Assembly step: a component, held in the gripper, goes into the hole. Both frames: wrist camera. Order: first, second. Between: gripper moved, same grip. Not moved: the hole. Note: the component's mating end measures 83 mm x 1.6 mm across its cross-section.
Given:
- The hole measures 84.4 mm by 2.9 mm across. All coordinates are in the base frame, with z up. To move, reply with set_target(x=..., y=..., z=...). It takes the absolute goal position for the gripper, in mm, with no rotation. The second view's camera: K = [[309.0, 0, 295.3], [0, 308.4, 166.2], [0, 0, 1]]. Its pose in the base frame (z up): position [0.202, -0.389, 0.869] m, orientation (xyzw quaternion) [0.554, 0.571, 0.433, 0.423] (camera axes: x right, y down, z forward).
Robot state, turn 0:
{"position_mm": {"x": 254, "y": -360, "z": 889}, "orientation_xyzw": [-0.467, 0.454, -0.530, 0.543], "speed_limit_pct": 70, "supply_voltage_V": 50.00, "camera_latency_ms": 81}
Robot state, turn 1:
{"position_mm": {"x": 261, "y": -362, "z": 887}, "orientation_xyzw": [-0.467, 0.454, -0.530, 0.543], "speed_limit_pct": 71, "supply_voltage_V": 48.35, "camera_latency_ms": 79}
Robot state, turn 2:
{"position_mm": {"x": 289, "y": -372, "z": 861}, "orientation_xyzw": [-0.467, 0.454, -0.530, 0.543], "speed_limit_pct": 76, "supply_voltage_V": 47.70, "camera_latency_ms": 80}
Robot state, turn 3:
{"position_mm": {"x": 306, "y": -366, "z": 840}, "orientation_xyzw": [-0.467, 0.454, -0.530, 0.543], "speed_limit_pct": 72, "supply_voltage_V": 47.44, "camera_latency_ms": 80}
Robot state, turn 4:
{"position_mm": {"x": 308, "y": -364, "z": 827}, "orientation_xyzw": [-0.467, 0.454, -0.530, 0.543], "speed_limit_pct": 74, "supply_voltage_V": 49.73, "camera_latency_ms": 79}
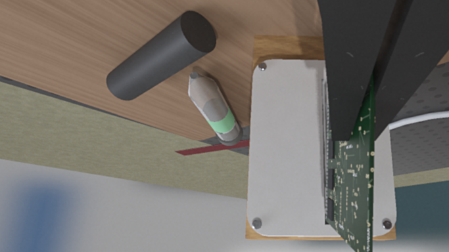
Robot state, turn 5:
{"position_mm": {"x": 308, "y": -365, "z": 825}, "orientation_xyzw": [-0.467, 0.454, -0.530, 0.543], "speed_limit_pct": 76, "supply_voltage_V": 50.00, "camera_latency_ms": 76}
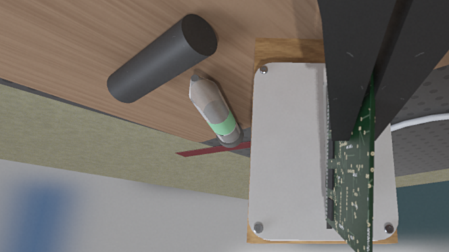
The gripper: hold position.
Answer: set_target(x=308, y=-365, z=825)
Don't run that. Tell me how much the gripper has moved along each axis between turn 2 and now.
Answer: {"x": 19, "y": 7, "z": -36}
